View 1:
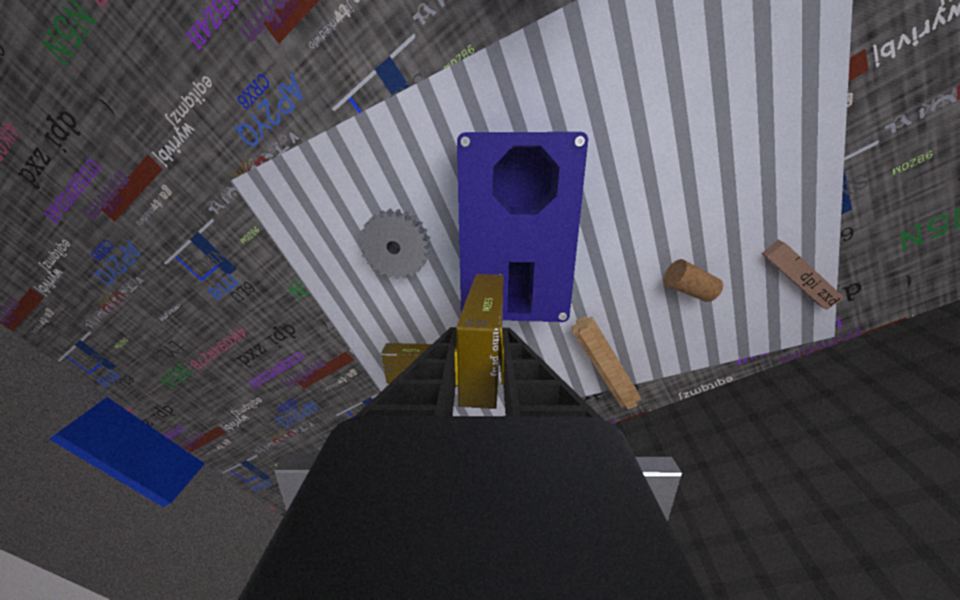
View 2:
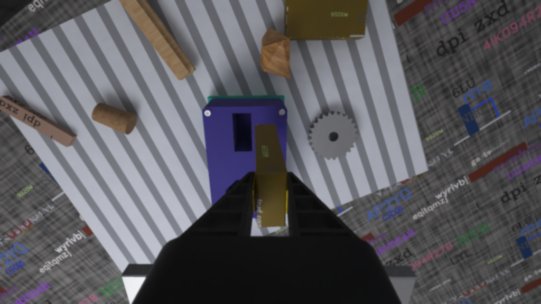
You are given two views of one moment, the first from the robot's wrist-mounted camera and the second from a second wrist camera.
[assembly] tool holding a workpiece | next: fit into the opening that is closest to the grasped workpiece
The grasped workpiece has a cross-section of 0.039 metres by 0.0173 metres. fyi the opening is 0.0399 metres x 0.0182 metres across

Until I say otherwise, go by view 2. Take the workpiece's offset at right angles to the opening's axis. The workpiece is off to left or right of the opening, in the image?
Right

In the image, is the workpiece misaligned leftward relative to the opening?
No

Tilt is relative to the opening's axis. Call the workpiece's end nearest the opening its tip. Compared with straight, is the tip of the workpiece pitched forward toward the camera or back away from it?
The tip is pitched forward toward the camera.
